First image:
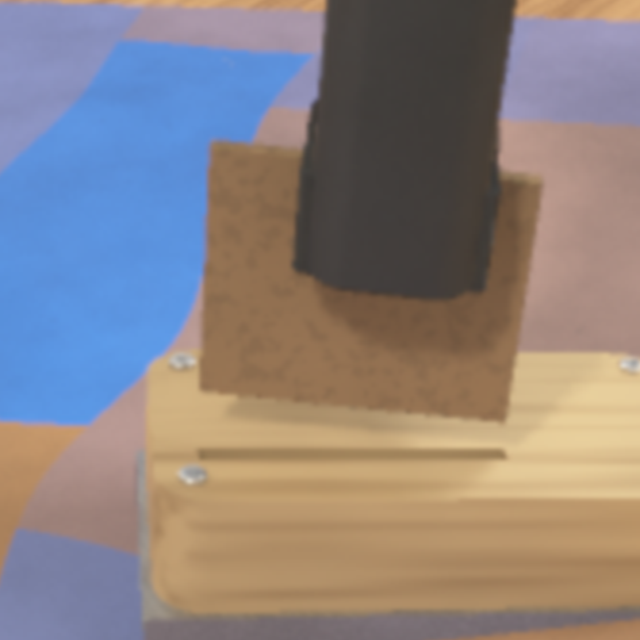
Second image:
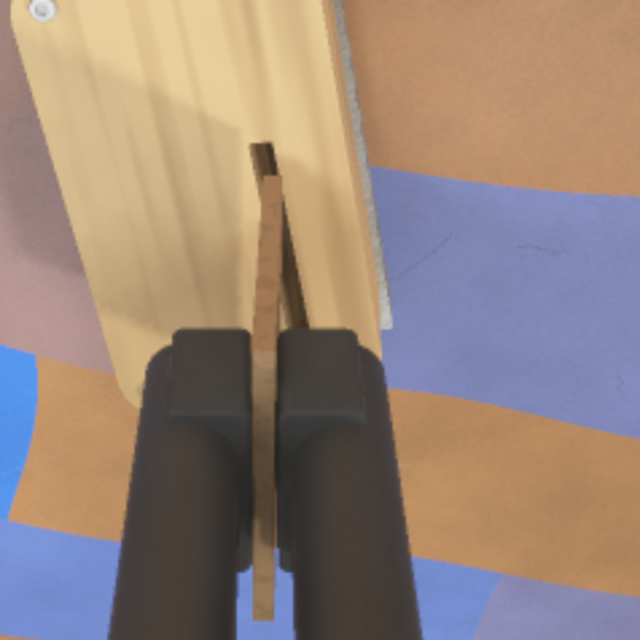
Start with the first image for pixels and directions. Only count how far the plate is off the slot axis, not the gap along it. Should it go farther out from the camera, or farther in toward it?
Farther in toward the camera, 1.6 mm.

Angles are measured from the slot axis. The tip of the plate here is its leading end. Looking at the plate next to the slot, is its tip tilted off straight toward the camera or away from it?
Its tip is tilted off away from the camera.

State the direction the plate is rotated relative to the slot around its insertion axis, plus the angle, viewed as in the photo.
clockwise, 10°

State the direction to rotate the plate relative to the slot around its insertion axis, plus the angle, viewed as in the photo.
counterclockwise, 10°

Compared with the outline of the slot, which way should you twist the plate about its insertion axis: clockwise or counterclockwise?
Twist it counterclockwise.
